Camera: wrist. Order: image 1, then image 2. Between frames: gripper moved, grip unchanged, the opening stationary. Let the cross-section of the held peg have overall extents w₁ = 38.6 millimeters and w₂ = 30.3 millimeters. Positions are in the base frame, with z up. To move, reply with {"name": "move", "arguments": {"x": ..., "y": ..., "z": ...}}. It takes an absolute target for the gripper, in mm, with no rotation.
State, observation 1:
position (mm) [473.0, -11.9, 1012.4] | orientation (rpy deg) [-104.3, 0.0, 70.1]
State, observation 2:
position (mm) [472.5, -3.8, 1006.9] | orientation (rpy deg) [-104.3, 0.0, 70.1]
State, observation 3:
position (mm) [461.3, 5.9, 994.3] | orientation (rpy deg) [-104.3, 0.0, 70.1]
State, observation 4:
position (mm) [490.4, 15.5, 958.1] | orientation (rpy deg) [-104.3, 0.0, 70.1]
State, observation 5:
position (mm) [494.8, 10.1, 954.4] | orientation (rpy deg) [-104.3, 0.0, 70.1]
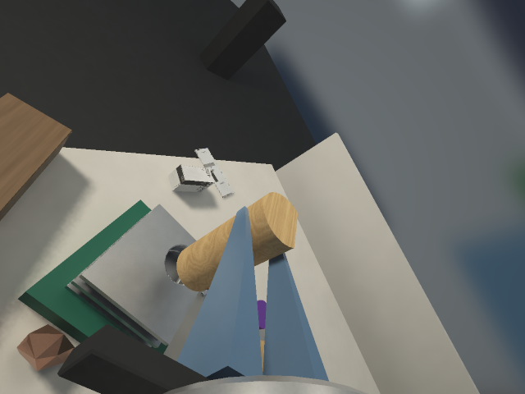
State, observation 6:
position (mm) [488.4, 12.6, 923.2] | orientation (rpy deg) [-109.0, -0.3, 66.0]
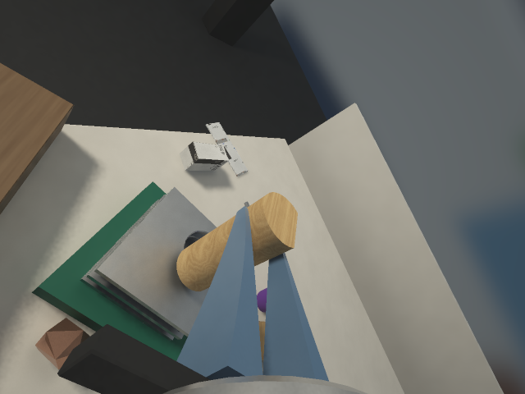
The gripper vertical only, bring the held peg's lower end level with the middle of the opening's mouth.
{"name": "move", "arguments": {"x": 488.4, "y": 12.6, "z": 915.1}}
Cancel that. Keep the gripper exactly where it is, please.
{"name": "move", "arguments": {"x": 488.4, "y": 12.6, "z": 923.2}}
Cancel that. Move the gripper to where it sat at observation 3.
{"name": "move", "arguments": {"x": 461.3, "y": 5.9, "z": 994.3}}
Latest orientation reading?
[-109.0, -0.3, 66.0]
